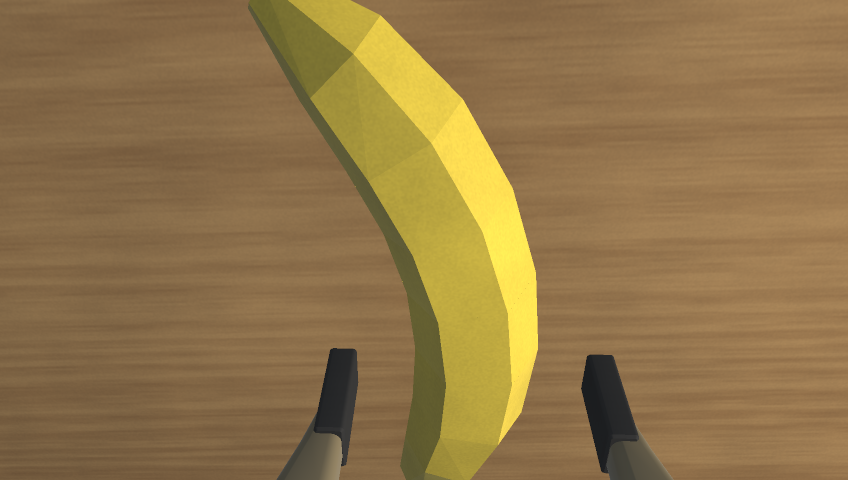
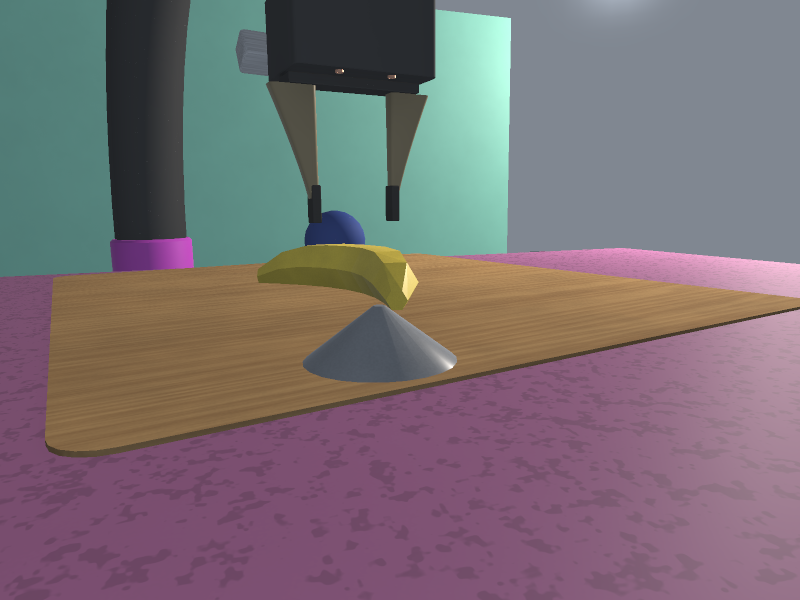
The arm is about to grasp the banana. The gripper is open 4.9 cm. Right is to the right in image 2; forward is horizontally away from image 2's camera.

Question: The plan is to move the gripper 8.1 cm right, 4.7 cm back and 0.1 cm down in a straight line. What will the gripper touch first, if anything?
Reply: Nothing
